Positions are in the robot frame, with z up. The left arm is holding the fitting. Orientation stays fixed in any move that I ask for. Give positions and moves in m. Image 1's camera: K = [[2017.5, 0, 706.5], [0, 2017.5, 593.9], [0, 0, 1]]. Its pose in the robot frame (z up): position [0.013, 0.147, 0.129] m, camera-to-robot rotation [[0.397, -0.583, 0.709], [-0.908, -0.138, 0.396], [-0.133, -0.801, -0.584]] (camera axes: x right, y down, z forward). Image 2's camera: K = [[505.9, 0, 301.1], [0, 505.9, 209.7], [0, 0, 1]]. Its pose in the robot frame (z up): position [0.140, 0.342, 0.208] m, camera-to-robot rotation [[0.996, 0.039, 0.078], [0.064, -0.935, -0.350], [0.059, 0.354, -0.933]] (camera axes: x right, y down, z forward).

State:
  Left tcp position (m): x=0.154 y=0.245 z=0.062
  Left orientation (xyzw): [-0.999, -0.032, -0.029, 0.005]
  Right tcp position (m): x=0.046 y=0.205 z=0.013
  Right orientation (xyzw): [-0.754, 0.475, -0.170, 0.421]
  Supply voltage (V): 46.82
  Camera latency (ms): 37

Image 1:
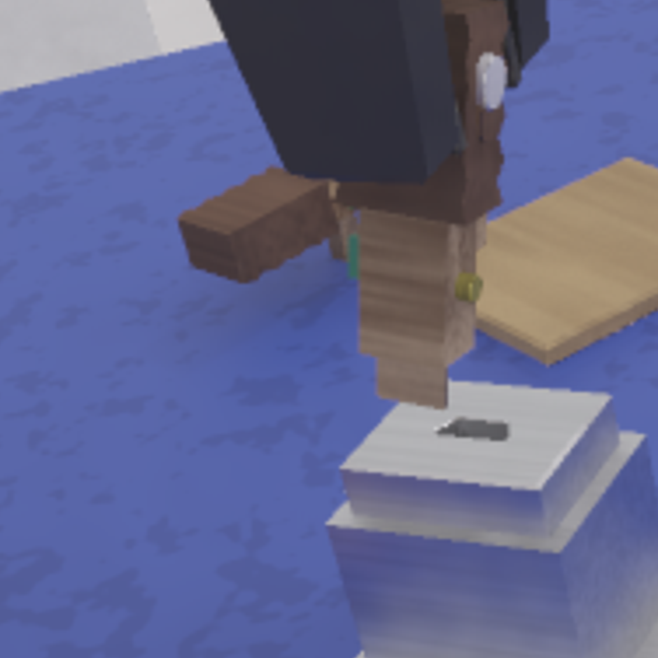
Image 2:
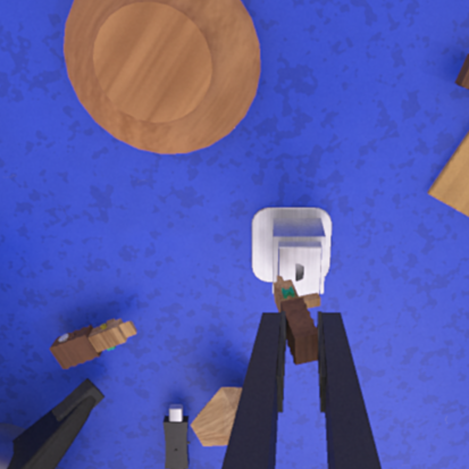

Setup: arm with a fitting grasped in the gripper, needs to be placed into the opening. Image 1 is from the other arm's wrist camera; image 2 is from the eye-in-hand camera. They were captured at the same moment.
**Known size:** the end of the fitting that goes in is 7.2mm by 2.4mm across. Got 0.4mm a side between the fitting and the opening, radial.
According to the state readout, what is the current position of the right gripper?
x=0.046 y=0.205 z=0.013
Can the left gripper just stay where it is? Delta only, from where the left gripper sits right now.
x=0.000 y=0.000 z=0.000
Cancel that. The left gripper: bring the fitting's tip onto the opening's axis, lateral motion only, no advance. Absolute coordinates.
x=0.162 y=0.245 z=0.062
